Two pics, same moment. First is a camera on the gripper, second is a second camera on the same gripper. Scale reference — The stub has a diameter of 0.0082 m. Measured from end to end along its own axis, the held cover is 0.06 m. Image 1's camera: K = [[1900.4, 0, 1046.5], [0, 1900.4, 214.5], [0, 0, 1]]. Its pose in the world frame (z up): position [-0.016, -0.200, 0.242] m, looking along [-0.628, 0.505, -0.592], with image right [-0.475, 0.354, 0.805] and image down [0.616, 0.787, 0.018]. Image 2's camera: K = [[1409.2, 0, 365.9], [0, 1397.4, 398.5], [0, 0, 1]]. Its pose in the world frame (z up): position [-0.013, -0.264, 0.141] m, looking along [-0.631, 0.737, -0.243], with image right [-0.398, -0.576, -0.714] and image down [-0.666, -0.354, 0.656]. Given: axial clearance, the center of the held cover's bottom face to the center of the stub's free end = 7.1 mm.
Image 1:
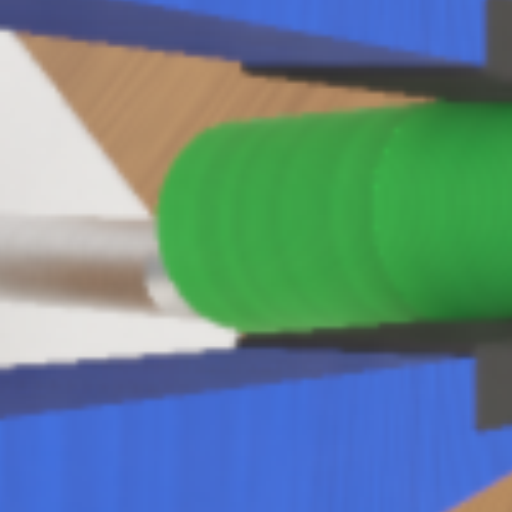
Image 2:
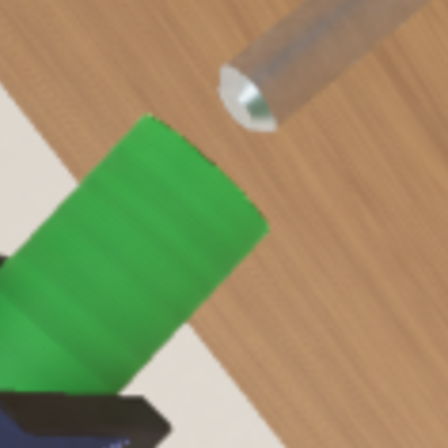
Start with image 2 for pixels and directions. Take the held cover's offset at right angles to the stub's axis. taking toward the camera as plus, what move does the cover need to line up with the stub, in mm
-2.2 mm

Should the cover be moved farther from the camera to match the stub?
Yes

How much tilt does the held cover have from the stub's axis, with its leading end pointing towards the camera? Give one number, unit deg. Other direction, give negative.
7.9

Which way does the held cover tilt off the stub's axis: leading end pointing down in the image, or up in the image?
up
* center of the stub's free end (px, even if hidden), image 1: (204, 270)
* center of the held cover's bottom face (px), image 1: (244, 226)
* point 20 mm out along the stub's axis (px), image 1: (350, 280)
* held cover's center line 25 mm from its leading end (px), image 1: (490, 211)
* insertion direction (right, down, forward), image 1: [-0.81, -0.02, 0.59]
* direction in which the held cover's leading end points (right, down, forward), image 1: [-0.90, 0.05, 0.44]
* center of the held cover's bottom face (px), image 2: (208, 172)
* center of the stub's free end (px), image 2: (236, 108)
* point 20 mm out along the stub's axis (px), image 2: (83, 233)
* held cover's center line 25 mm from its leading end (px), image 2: (33, 361)
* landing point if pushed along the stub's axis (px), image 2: (261, 129)
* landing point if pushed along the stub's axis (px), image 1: (195, 224)
